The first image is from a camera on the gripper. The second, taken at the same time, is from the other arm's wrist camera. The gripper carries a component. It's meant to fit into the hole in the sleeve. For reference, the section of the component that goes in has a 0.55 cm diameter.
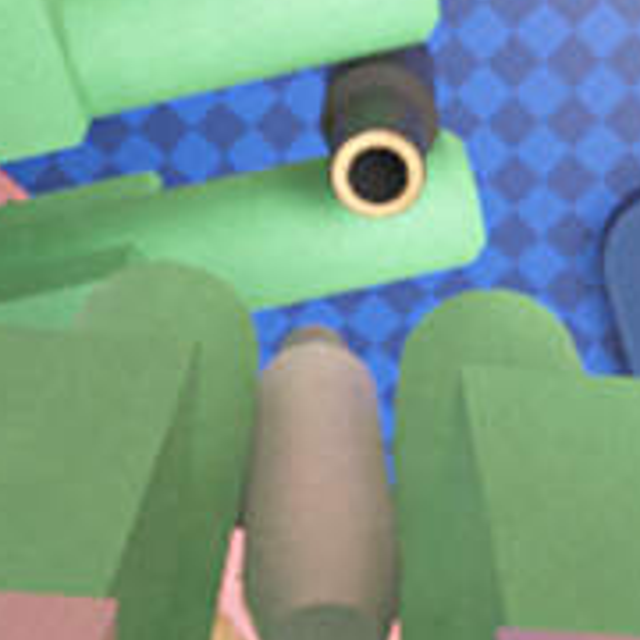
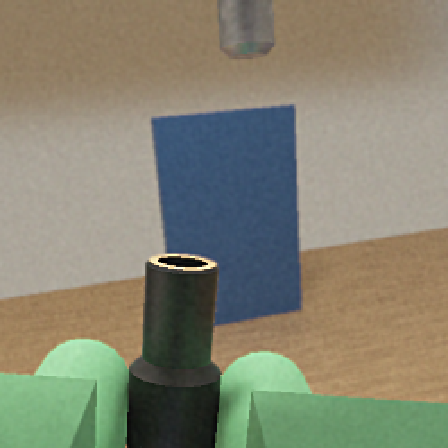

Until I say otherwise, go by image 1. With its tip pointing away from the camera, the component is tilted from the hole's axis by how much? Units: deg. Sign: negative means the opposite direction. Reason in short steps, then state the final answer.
If it were straight, the component would be seen about 29° from end-on
It's seen about 19° from end-on
Its back end leans 29 - 19 = 10° towards the camera, so its tip points away from the camera
Answer: 10

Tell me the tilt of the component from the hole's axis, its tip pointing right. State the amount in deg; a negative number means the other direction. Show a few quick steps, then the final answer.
Tip at (313, 353)
30 mm back along its center line: (319, 514)
If it were straight, that would be at (290, 582)
The difference has a component of 25.1 px right
At about 16.16 px/mm, that's 25.1 / 16.16 = 1.6 mm
Its back end leans asin(1.6 / 30) = 3° that way, so its tip points left
Answer: -3

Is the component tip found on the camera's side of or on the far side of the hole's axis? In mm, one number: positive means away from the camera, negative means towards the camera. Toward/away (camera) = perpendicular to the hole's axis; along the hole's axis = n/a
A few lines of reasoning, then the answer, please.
Image 1: tip at (313, 353), hole at (378, 175)
Image 2: tip at (247, 56), hole at (182, 262)
Let g be the gap along the axis, d the offset away from image 1's camera, and s the offset to the right in image 1
s ≈ -4.5 mm
In image 1 it looks 14.2 mm out along the axis: 0.37 g + 0.93 d + 0.04 s = 14.2
In image 2 it looks 20.5 mm out along the axis: 0.98 g - 0.06 d + 0.2 s = 20.5
Solving: g = 22.2 mm, d = 6.6 mm
Answer: 6.6

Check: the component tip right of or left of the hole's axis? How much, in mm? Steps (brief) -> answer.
Tip at (313, 353), hole at (378, 175)
Gap along the axis ≈ 22.2 mm
Pushed straight in, it lands at (325, 239)
Its miss has a component of 48.8 px left
Scale that way ≈ 10.85 px/mm
Offset = 48.8 / 10.85 = 4.5 mm
Answer: Left, 4.5 mm
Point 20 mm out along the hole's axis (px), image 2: (194, 77)
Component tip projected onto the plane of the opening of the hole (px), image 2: (227, 277)

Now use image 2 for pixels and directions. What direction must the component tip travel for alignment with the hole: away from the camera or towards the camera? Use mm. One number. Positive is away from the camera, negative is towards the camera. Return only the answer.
6.1

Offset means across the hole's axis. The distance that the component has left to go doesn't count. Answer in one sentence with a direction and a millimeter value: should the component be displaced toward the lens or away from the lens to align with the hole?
It should be displaced 6.1 mm away from the lens.

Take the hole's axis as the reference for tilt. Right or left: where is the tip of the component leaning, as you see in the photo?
right

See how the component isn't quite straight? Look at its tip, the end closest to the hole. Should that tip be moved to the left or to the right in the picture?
Left

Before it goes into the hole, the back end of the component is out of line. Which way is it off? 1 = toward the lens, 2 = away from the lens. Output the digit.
2

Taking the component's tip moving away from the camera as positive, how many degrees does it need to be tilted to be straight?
5°
